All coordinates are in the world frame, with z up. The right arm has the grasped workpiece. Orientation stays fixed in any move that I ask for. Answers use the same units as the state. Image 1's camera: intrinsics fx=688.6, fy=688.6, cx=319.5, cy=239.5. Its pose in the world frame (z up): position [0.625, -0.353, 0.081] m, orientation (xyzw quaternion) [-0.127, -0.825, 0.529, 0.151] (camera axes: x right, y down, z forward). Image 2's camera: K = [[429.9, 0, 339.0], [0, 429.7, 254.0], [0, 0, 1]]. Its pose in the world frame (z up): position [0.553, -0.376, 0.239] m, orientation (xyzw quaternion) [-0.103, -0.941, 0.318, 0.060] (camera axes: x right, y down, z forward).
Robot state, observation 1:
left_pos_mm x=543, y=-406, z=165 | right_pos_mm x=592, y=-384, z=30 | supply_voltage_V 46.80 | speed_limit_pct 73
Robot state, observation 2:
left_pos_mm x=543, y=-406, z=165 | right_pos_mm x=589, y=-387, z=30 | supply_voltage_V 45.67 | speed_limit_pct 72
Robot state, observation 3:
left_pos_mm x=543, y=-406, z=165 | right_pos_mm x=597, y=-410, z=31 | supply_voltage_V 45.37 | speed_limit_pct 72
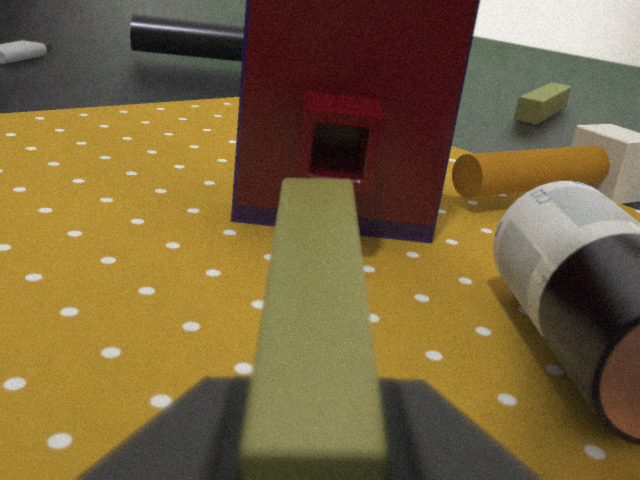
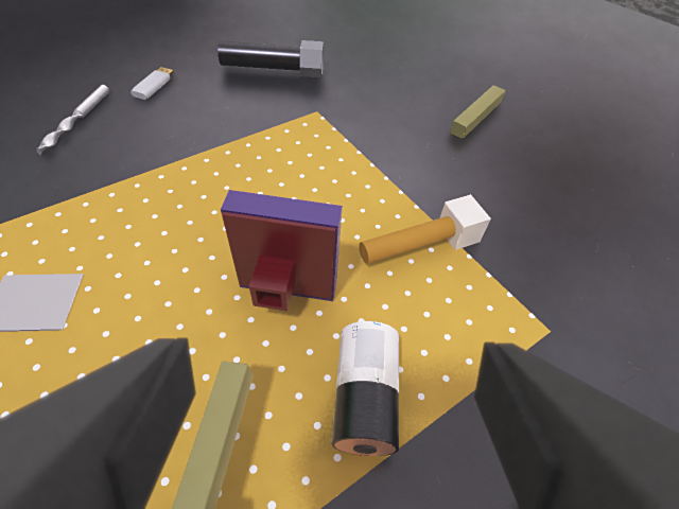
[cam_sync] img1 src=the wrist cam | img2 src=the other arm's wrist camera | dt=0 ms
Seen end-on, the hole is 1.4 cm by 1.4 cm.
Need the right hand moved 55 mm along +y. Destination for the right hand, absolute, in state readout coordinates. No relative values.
x=597, y=-355, z=31

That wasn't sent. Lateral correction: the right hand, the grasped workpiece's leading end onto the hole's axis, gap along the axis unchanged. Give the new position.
x=592, y=-408, z=32
